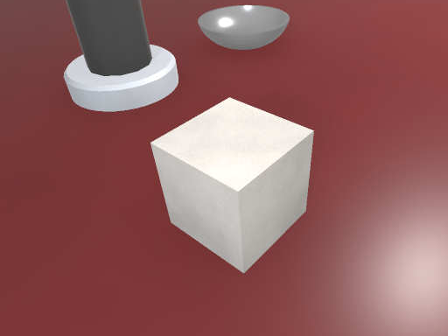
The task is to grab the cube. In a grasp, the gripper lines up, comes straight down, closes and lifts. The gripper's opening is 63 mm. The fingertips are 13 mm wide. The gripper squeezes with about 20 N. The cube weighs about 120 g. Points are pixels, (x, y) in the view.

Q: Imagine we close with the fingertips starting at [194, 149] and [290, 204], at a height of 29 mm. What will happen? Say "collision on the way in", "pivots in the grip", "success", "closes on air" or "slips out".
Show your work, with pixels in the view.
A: Way in: clear.
The fingers overlap it by 22 mm from their tips.
Width at the pads: 50 mm
Once gripped, the pads press on it head-on.
Weight: about 120 g
Center of mass: [236, 180], 1 mm horizontally from the middle of where it's gripped
The pads can hold that.
Answer: success
